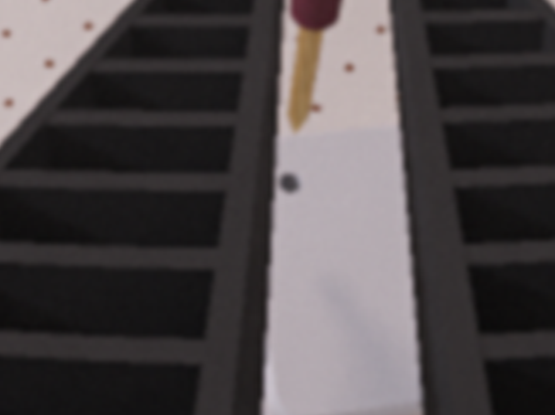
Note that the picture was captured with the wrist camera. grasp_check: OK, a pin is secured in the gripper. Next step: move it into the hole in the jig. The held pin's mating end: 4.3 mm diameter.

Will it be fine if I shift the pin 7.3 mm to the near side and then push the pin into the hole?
No. That move goes the wrong way. Tilt the pin's top 3° to the near side, pivoting on its bottom. Move the pin 7.3 mm to the far side. Then slide it straight in.
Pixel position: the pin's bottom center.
[295, 133]
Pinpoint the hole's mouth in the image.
[290, 182]
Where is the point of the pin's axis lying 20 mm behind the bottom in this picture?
[305, 68]
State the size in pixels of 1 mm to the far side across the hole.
4.1
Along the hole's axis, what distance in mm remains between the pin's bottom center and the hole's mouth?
32.3 mm
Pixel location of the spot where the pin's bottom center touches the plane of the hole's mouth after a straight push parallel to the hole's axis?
[284, 212]
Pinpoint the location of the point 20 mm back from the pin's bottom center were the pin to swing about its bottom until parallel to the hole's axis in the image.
[303, 72]
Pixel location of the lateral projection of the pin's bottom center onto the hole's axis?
[301, 100]
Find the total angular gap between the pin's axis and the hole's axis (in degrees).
3°
